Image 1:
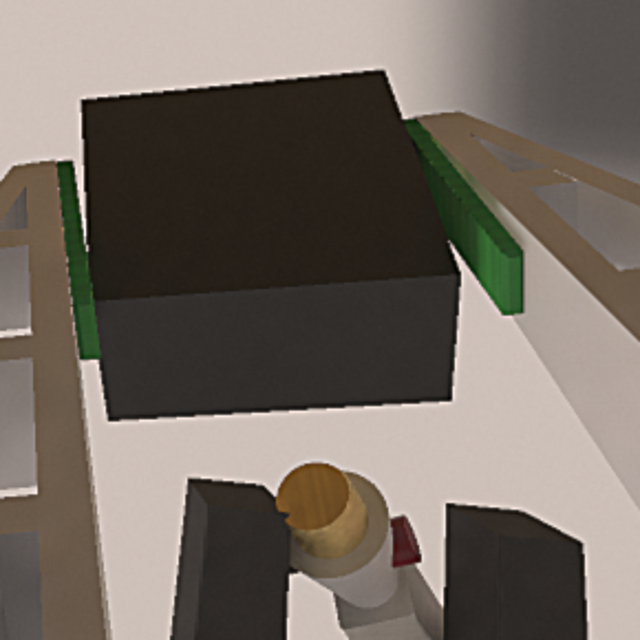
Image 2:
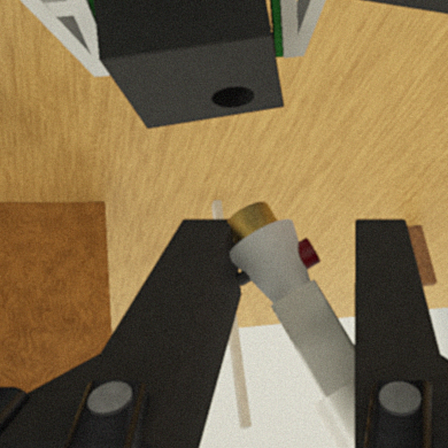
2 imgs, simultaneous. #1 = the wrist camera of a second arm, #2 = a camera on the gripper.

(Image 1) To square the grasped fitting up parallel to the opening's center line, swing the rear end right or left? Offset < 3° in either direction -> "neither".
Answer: left

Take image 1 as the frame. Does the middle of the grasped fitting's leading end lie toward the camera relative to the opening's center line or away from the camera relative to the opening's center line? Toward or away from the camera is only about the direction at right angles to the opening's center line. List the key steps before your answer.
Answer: Image 1: tip at (312, 495), opening at (296, 252)
Image 2: tip at (246, 214), opening at (233, 97)
Let g be the gap along the axis, d the offset away from image 1's camera, and s the offset to the right in image 1
s ≈ 1.1 mm
In image 1 it looks 26.1 mm out along the axis: 0.71 g - 0.7 d = 26.1
In image 2 it looks 20.7 mm out along the axis: 0.88 g + 0.47 d - 0.11 s = 20.7
Solving: g = 28.3 mm, d = -8.6 mm
So: toward

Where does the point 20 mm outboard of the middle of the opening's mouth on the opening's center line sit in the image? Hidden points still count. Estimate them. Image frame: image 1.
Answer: (299, 382)

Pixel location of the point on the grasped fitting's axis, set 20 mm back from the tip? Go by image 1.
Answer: (375, 589)

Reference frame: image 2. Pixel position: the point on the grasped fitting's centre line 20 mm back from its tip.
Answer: (302, 309)

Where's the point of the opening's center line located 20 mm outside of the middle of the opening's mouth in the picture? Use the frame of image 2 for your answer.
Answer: (247, 187)

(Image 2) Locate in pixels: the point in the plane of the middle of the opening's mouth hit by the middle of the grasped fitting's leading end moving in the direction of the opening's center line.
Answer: (225, 76)

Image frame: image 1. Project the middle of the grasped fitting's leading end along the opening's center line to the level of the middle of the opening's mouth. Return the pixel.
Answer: (308, 316)
